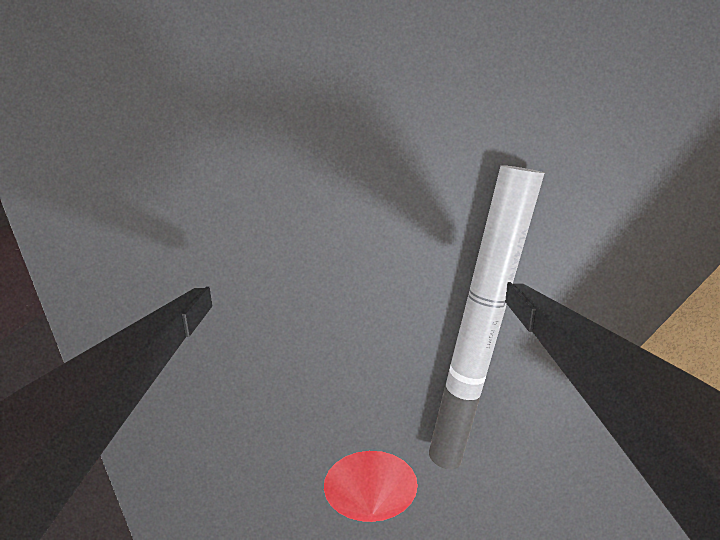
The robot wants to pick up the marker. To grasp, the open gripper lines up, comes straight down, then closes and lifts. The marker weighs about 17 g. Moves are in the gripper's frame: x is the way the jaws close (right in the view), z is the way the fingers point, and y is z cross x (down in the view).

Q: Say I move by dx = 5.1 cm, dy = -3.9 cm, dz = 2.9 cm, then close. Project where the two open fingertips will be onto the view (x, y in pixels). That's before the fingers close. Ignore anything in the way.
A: [352, 173] and [620, 169]

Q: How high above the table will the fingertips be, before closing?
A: 0.3 cm

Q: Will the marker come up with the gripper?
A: Yes.

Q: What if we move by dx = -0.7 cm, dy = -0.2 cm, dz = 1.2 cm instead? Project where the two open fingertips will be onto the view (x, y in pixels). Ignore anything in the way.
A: [203, 278] and [478, 274]

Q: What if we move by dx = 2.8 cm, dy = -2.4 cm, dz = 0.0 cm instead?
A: [283, 230] and [595, 226]

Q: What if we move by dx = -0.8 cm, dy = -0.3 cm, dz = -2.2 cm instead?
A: [159, 317] and [505, 311]

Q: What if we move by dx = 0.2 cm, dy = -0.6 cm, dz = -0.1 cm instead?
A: [215, 281] and [515, 277]

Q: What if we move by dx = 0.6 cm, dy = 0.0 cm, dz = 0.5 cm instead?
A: [232, 290] and [518, 286]

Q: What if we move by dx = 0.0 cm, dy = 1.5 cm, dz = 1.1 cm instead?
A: [225, 319] and [492, 315]

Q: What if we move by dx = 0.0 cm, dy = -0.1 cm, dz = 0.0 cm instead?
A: [210, 292] and [506, 288]
